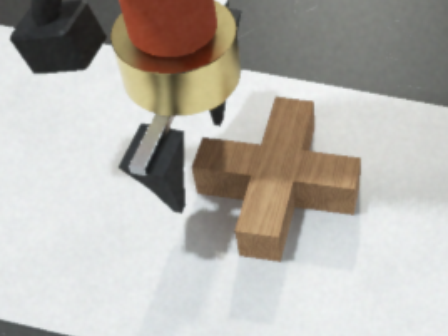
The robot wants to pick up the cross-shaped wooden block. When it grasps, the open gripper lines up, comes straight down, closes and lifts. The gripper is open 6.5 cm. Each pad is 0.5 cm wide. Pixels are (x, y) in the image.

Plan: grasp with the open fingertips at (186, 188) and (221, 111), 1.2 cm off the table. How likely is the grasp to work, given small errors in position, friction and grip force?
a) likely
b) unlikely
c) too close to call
c
